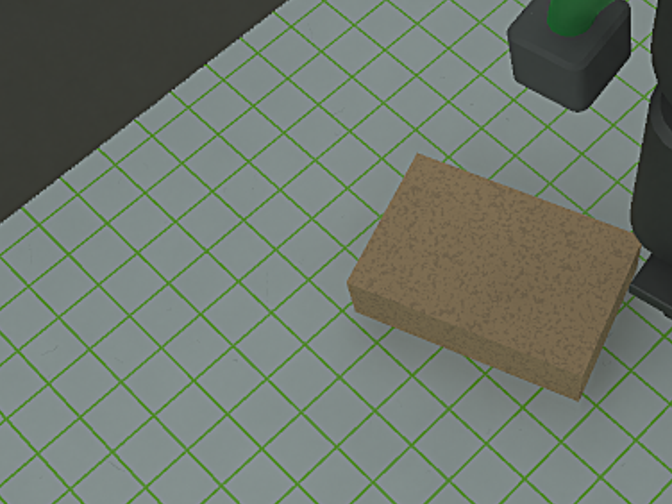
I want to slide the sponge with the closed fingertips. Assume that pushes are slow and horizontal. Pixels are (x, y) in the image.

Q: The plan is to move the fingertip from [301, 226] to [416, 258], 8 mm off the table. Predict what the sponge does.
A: It slides along with almost no turn.
